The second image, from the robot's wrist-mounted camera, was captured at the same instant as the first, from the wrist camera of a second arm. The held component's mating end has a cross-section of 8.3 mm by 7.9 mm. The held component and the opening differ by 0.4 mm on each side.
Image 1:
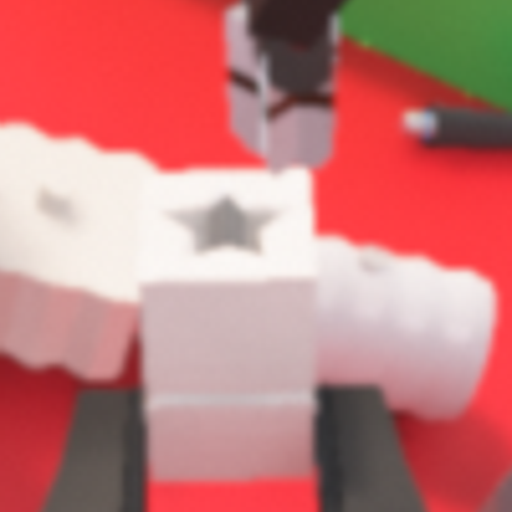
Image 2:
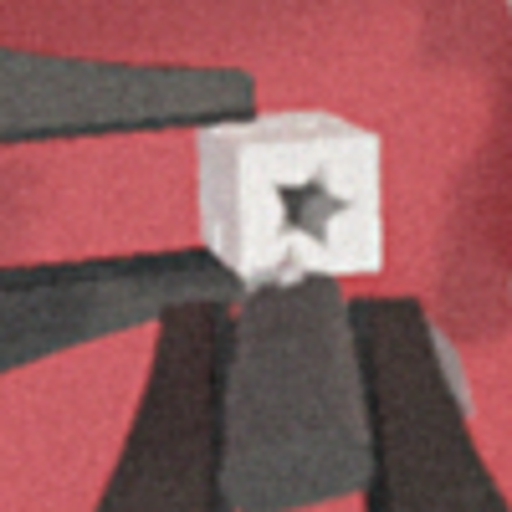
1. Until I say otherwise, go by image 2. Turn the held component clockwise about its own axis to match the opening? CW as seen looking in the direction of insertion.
yes
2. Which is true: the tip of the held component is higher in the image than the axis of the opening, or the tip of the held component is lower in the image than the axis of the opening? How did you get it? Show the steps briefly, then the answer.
Leading end at [289, 277], opening at [310, 208]
Gap along the axis ≈ 10.4 mm
Pushed straight in, it lands at [265, 257]
Its miss has a component of 47.1 px toward the bottom of the picture
Scale that way ≈ 9.15 px/mm
Offset = 47.1 / 9.15 = 5.1 mm
=> lower
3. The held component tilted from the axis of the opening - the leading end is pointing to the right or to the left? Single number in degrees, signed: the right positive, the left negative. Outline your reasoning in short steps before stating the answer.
Leading end at [289, 277]
50 mm back along its center line: [294, 415]
If it were straight, that would be at [453, 417]
The difference has a component of 153.7 px to the left
At about 12.89 px/mm, that's 153.7 / 12.89 = 11.9 mm
Its rear end leans asin(11.9 / 50) = 14° that way, so its leading end points to the right
=> 14
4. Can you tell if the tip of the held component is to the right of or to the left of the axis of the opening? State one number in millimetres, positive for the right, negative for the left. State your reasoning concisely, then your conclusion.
Leading end at [289, 277], opening at [310, 208]
Gap along the axis ≈ 10.4 mm
Pushed straight in, it lands at [265, 257]
Its miss has a component of 43.6 px to the left
Scale that way ≈ 9.05 px/mm
Offset = 43.6 / 9.05 = 4.8 mm
=> -4.8
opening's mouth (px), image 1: [226, 223]
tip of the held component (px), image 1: [287, 151]
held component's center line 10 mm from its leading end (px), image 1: [287, 59]
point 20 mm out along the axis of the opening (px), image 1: [221, 10]
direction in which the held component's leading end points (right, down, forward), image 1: [0.07, 0.56, 0.83]
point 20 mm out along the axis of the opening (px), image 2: [363, 244]
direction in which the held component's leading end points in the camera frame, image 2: [0.07, -0.22, 0.97]
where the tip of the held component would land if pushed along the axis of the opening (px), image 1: [286, 258]
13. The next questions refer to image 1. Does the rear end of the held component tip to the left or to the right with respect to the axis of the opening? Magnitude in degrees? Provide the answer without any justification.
left, 1 degree
